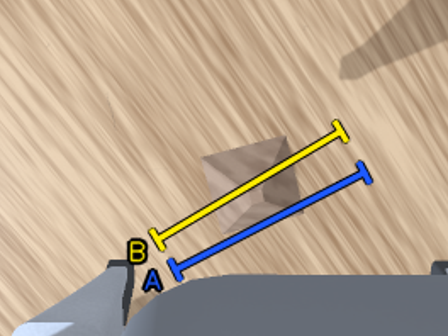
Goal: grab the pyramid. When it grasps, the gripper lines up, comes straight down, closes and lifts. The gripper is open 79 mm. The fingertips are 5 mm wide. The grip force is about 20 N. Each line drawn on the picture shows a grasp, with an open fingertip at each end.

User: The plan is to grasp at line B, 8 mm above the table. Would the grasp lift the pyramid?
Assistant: No.
